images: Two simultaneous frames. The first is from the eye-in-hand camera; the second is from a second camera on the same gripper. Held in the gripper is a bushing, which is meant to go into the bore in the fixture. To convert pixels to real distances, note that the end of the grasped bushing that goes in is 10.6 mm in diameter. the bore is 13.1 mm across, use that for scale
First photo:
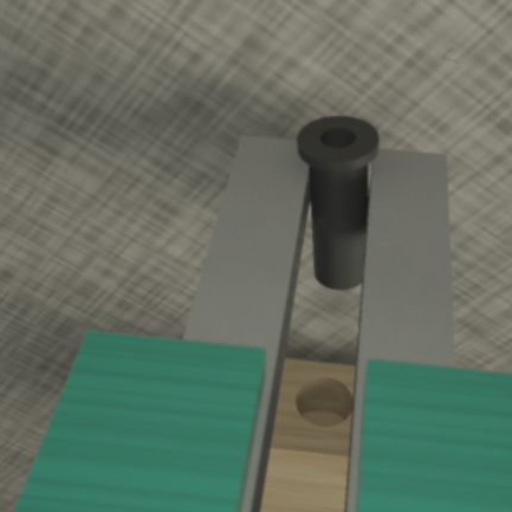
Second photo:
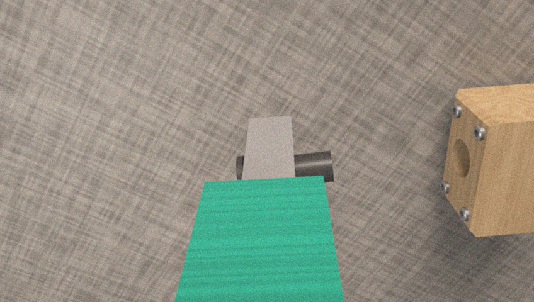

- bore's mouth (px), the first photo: (324, 401)
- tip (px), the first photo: (340, 271)
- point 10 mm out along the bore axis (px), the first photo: (327, 375)
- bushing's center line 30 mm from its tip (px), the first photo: (338, 143)
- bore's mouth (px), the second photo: (460, 158)
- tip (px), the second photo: (332, 166)
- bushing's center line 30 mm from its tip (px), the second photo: (243, 176)
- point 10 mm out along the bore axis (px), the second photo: (431, 160)
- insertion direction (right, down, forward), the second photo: [1.00, -0.08, 0.02]
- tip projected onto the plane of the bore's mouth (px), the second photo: (460, 155)
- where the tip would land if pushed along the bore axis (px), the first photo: (328, 399)
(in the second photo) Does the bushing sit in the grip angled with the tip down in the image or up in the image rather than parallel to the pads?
up
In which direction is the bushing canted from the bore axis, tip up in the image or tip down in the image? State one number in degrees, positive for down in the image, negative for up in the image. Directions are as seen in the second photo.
-1.9
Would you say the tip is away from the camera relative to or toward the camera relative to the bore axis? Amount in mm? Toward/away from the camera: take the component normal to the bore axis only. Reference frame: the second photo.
0.0 mm
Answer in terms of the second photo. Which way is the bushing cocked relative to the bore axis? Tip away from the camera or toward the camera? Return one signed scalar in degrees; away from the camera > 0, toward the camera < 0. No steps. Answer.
-6.6
